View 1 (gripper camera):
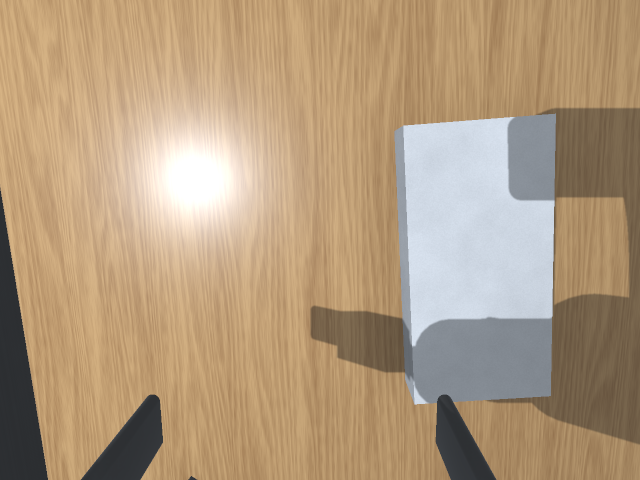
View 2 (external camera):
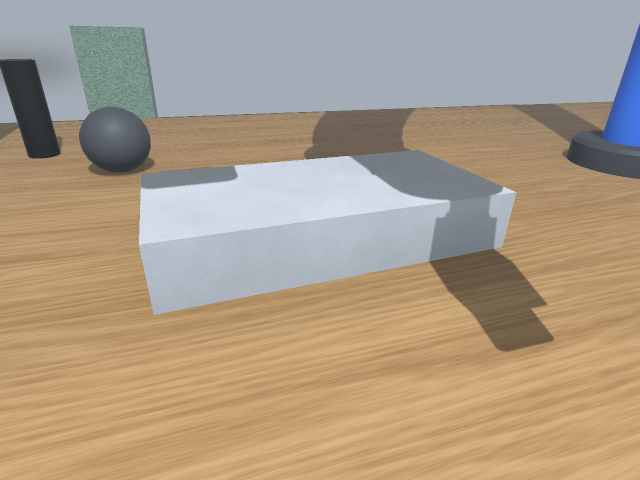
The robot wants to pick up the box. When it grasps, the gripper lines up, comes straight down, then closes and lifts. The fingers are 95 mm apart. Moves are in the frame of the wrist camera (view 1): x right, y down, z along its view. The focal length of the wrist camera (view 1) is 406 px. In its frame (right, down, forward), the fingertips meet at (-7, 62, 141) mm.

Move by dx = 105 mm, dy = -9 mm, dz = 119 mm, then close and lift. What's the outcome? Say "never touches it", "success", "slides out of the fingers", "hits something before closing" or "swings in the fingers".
success

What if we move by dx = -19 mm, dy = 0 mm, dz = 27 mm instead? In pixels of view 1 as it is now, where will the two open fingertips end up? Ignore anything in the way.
(142, 390) and (370, 390)

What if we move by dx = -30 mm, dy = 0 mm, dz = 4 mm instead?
(84, 414) and (348, 414)
